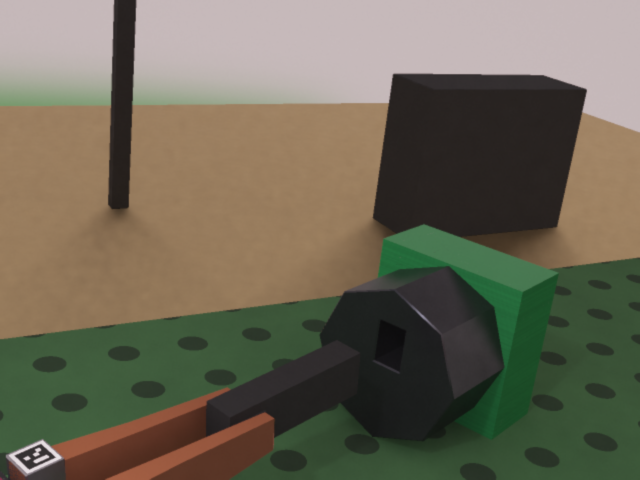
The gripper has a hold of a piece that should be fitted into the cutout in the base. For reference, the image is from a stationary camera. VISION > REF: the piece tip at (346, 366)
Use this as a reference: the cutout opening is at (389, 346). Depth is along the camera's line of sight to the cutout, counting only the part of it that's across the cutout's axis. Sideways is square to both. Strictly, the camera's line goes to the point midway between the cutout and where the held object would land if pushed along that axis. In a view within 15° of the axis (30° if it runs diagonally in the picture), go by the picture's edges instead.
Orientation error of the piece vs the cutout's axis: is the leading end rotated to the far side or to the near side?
Near side
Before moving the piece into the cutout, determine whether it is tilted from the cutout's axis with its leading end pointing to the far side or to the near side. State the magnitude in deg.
Near side, 7°
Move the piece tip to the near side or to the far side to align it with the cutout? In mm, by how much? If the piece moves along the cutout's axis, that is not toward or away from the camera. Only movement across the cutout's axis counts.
0 mm
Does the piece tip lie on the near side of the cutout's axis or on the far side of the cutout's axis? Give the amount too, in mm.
0 mm
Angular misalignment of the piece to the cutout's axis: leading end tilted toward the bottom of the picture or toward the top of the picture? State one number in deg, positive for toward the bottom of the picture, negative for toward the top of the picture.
0
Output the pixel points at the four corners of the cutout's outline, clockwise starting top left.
(379, 319), (405, 331), (398, 372), (373, 360)
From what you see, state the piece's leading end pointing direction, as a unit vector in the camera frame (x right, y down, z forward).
[0.70, -0.26, 0.66]
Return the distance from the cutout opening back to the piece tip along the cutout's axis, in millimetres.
37 mm
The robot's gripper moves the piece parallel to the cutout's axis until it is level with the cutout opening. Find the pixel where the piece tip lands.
(388, 345)
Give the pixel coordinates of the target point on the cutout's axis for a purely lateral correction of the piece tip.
(347, 367)
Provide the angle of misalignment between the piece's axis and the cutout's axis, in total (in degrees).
7°
